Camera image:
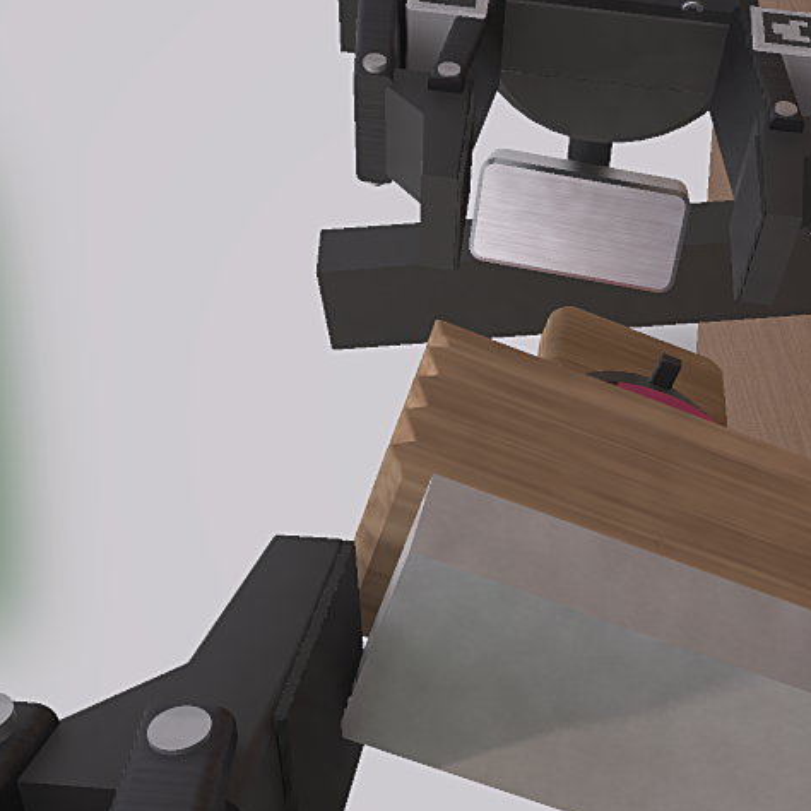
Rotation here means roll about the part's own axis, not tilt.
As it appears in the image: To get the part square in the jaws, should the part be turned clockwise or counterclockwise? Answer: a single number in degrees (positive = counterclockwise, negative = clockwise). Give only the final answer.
20
